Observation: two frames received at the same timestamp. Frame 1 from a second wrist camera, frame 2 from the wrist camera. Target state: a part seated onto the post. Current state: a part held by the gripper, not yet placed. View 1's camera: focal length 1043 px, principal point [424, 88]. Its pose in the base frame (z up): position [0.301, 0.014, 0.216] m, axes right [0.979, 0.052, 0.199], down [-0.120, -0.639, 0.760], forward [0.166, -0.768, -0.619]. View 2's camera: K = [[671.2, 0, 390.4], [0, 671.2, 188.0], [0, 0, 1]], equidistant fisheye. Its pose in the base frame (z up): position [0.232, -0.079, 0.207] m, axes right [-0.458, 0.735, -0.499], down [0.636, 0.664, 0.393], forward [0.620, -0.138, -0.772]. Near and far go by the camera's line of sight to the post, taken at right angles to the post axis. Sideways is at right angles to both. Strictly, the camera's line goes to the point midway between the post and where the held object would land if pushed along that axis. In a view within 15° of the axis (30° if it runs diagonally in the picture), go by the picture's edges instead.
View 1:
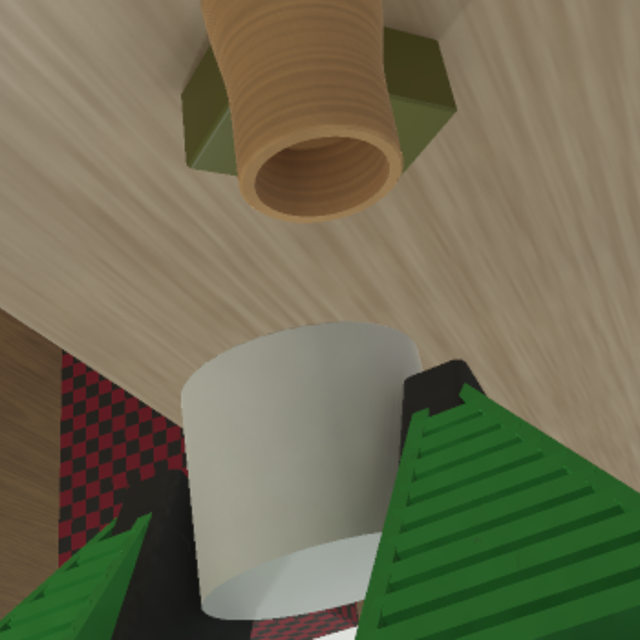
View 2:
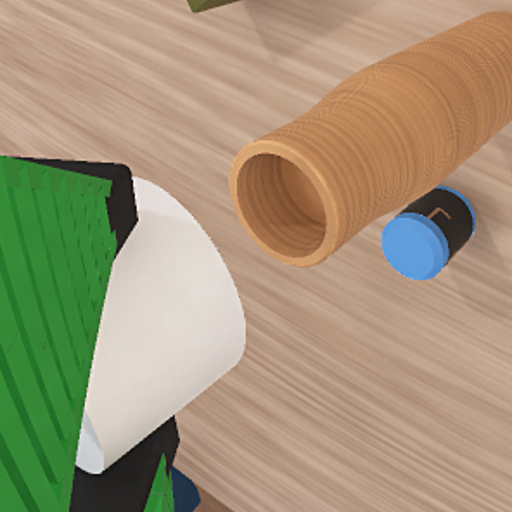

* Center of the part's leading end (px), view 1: [301, 376]
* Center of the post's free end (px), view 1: [322, 178]
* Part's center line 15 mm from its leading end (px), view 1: [324, 504]
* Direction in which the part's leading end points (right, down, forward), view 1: [-0.23, -0.78, 0.59]
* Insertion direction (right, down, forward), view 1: [-0.20, -0.76, 0.62]
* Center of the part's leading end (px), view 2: [167, 277]
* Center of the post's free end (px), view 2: [279, 206]
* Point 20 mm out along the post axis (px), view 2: [194, 264]
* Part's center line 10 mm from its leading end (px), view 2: [107, 316]
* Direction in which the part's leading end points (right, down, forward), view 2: [0.54, -0.39, 0.74]
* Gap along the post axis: 29.0 mm
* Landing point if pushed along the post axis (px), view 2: [301, 188]
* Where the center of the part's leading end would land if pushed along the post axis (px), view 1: [274, 177]
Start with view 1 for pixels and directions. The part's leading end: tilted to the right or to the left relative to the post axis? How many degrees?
Left, 2.1 degrees
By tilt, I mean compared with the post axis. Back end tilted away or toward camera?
away
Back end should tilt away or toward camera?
toward
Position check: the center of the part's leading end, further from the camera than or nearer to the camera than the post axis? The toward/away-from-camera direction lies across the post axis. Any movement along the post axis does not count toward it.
Nearer
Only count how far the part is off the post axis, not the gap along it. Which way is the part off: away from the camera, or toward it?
toward
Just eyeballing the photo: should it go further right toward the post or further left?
It should go further right.
